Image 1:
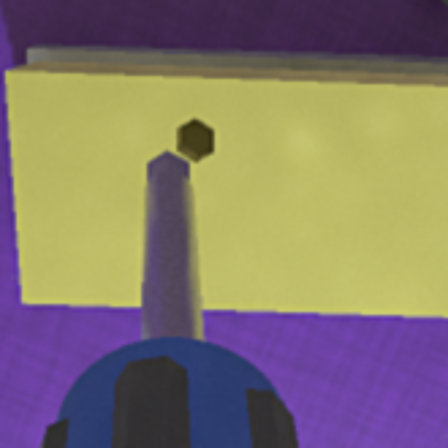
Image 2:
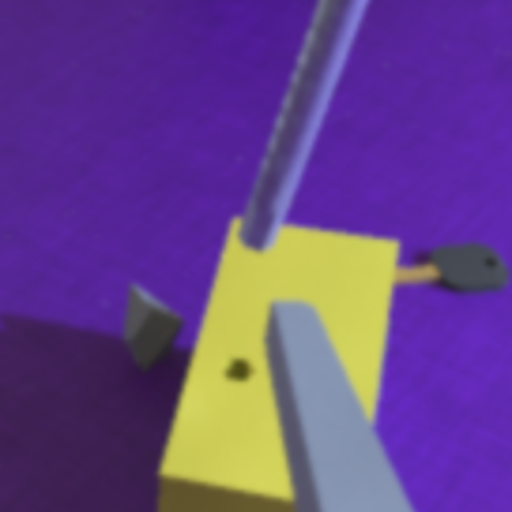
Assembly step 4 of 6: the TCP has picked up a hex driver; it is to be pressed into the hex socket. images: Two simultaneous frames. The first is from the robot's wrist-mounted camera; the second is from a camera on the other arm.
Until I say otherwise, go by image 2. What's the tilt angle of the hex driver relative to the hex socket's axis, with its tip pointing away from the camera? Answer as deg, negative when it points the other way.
-5
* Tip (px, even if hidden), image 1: (168, 173)
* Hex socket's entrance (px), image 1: (195, 140)
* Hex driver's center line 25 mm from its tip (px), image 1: (170, 233)
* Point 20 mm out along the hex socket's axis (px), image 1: (184, 154)
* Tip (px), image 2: (254, 242)
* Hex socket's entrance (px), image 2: (238, 369)
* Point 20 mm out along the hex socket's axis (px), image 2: (244, 306)
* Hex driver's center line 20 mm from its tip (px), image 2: (284, 161)
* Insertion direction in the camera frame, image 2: [0.06, 0.67, 0.74]
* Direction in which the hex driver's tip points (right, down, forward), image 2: [-0.16, 0.70, 0.70]
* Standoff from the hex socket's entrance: 39.0 mm
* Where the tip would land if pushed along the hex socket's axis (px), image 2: (240, 371)
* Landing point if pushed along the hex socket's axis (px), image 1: (192, 144)
